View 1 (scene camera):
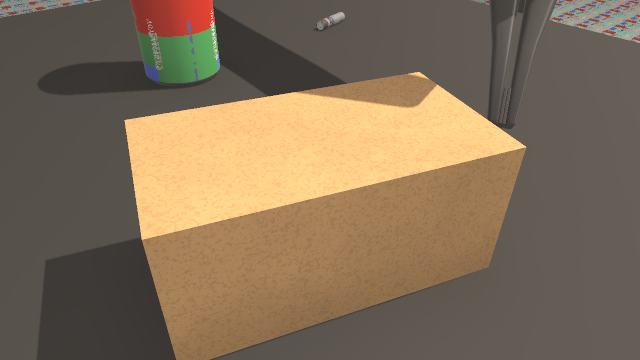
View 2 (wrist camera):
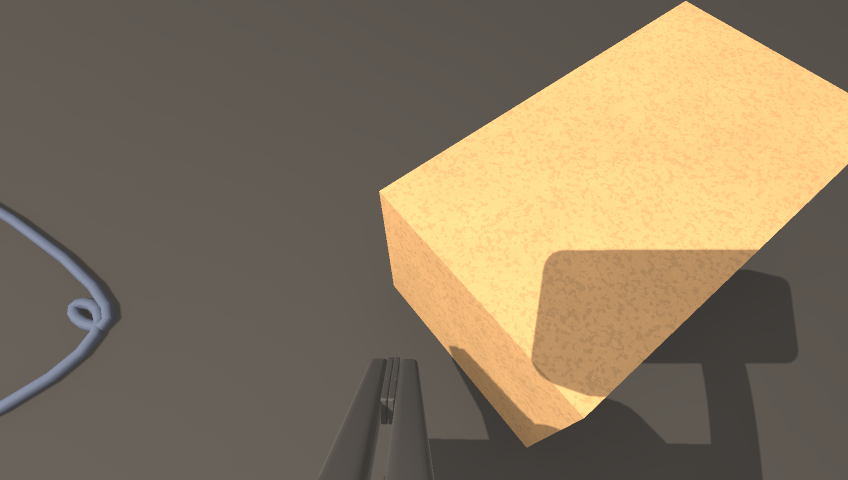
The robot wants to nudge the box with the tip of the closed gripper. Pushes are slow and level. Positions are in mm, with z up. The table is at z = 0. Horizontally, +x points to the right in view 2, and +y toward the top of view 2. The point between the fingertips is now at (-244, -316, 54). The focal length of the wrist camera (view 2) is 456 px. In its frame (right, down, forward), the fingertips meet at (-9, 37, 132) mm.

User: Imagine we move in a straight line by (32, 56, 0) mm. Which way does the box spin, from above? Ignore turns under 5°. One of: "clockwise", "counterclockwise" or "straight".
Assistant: clockwise

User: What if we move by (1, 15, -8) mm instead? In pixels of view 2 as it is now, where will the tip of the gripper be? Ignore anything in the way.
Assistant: (399, 327)

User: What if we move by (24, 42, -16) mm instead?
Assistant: (465, 262)
